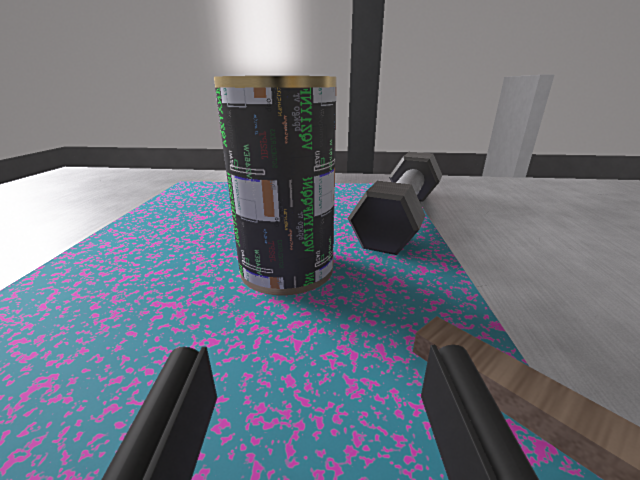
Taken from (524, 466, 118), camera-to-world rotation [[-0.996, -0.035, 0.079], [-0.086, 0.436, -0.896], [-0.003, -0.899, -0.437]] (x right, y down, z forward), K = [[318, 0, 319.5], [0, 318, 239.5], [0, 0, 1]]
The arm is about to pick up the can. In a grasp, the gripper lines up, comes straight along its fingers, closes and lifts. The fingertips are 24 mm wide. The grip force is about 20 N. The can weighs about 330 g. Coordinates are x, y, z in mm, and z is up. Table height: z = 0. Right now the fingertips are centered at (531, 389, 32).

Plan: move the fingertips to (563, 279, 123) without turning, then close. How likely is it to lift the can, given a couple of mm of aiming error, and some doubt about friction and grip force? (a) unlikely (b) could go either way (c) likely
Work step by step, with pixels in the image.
Open fingertips: (208, 75) and (343, 75)
Their height above the table: 123 mm
Way in: clear.
The fingers overlap it by 26 mm from their tips.
Width at the pads: 63 mm
Once gripped, the pads press on it about 10° from head-on.
Weight: about 330 g
Center of mass: (282, 185)
The pads can hold that.
Answer: c

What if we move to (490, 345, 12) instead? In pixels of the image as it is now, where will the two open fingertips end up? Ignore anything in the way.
(338, 332) and (488, 331)
